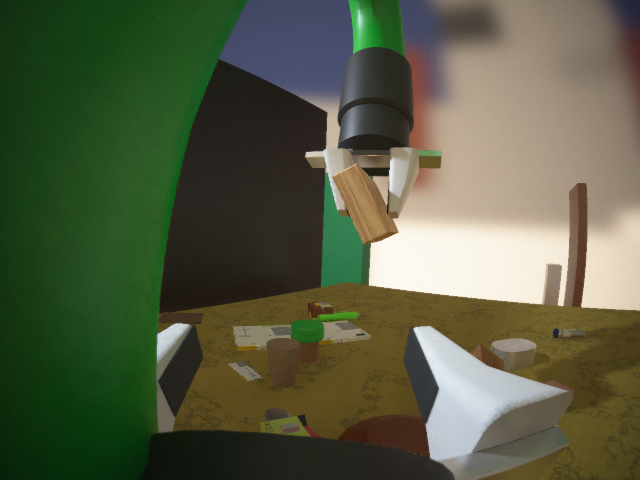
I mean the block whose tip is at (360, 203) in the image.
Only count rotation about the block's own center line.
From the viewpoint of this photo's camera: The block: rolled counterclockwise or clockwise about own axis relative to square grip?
counterclockwise
